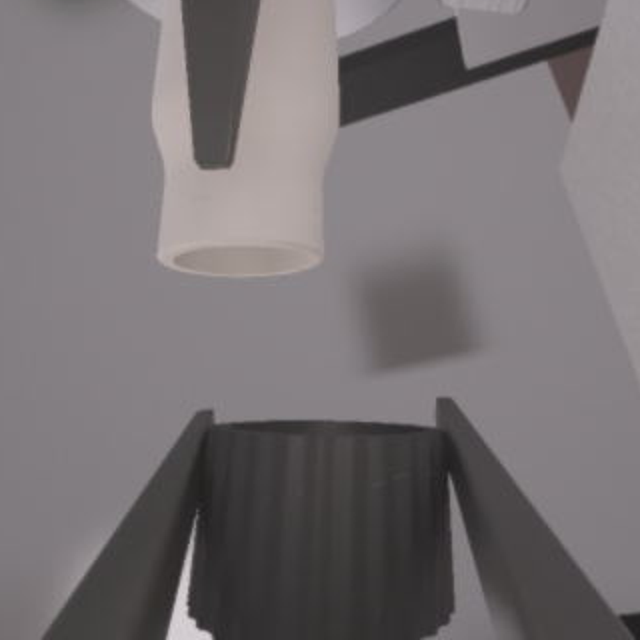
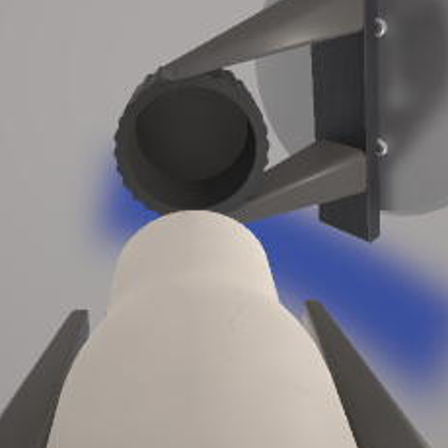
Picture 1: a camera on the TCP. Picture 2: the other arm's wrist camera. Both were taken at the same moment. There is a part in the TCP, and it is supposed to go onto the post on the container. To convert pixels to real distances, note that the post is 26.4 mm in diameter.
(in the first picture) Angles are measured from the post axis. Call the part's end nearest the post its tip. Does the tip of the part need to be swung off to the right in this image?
No.

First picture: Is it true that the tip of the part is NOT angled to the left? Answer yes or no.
yes

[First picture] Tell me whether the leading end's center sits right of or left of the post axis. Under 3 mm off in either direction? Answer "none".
right

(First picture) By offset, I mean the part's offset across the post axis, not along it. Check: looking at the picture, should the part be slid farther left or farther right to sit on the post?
Farther left

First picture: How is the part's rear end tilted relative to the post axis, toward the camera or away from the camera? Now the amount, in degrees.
toward, 1°

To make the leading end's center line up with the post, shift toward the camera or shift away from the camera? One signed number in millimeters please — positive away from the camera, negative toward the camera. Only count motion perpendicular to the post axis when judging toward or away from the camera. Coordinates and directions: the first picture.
3.1
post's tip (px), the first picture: (243, 262)
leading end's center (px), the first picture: (328, 427)
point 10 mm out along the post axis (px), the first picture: (240, 326)
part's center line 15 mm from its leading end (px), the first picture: (323, 555)
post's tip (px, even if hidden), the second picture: (192, 278)
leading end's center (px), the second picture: (192, 149)
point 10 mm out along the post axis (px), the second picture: (191, 244)
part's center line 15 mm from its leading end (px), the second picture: (192, 129)
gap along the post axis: 24.5 mm
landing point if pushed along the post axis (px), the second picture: (196, 207)
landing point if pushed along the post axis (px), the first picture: (324, 256)
